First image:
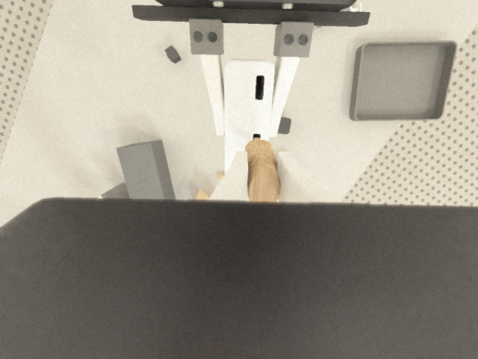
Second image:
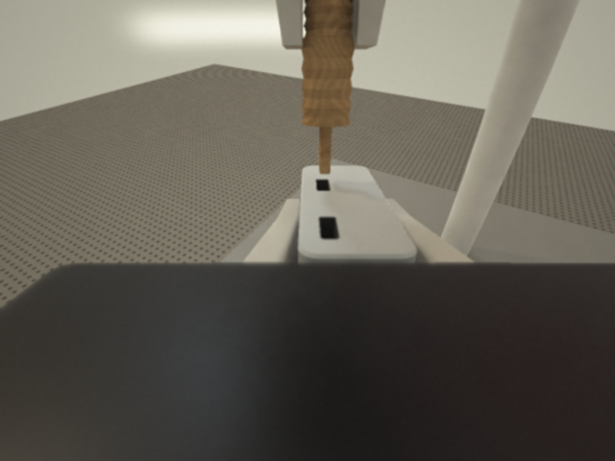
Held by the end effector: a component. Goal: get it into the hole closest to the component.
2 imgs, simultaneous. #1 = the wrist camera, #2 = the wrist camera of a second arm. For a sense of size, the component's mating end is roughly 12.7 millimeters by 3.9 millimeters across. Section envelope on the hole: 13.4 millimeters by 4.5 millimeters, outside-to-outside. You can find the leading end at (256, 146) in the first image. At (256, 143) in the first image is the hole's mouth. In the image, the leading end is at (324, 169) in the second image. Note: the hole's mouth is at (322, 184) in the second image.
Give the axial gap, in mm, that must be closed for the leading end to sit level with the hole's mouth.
6.1 mm
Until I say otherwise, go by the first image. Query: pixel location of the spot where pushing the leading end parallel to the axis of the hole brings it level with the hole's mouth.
(255, 143)
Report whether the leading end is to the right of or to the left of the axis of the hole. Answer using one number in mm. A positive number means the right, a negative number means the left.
-0.3
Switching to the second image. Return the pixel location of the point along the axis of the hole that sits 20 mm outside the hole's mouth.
(324, 130)
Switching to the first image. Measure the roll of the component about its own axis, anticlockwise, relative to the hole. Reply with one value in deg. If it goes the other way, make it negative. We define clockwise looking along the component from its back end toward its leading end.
0
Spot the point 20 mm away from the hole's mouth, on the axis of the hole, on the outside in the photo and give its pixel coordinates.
(258, 155)
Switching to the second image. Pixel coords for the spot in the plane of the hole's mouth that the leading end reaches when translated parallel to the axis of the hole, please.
(323, 184)
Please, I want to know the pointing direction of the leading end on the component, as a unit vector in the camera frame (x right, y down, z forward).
[0.00, 0.88, 0.47]
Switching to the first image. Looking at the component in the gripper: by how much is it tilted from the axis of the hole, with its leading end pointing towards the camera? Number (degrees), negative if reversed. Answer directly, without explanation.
0
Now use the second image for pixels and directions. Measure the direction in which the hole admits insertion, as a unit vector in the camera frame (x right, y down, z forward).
[0.00, 0.88, 0.47]
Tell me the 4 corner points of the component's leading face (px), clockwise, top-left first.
(318, 164), (328, 164), (330, 174), (319, 174)
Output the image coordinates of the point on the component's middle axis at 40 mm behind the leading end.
(327, 42)
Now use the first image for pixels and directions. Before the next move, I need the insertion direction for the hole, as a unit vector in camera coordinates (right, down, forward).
[0.00, -0.47, 0.88]
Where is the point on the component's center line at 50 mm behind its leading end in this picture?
(263, 184)
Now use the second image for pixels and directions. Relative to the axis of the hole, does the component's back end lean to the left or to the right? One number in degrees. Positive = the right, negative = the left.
0
